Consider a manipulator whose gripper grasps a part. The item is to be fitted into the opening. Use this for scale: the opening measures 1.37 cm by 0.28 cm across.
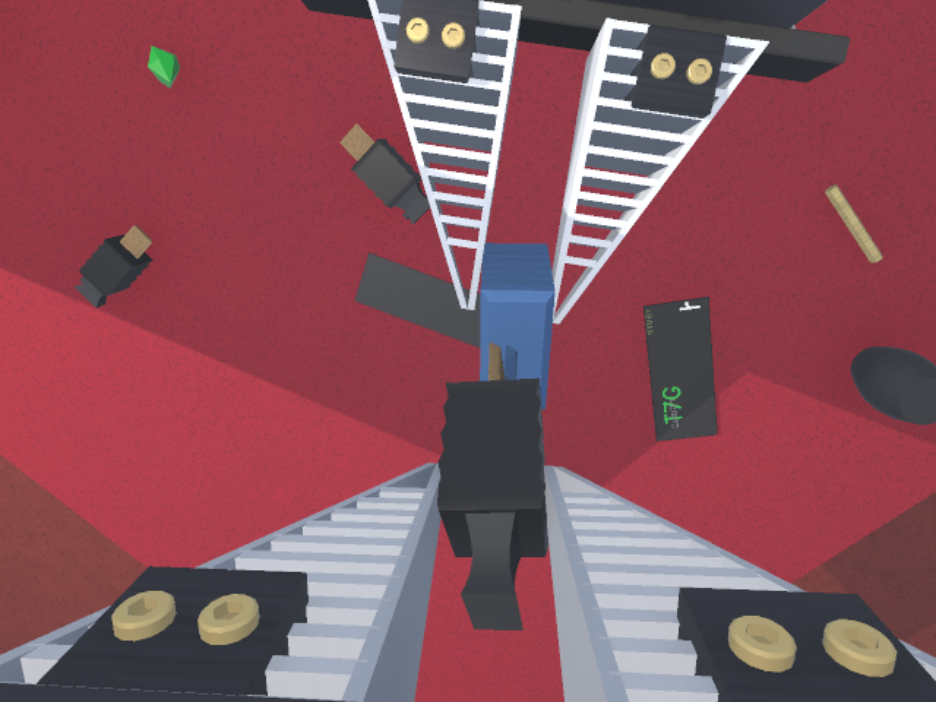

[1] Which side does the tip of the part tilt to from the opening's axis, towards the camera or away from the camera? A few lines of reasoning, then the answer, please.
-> If it were straight, the part would be seen about 34° from end-on
It's seen about 49° from end-on
Its tail end leans 49 - 34 = 15° away from the camera, so its tip points towards the camera
Final answer: towards

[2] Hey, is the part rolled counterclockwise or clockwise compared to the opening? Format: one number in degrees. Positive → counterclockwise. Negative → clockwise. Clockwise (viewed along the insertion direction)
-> 7

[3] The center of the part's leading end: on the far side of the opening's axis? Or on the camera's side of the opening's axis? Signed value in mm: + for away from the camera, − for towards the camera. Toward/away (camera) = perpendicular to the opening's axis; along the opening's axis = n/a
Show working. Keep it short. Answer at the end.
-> Tip at (497, 361), opening at (511, 369)
Gap along the axis ≈ 3.5 mm
Pushed straight in, it lands at (497, 352)
Its miss has a component of 17.1 px towards the camera
Scale that way ≈ 3.53 px/mm
Offset = 17.1 / 3.53 = 4.8 mm
Final answer: -4.8
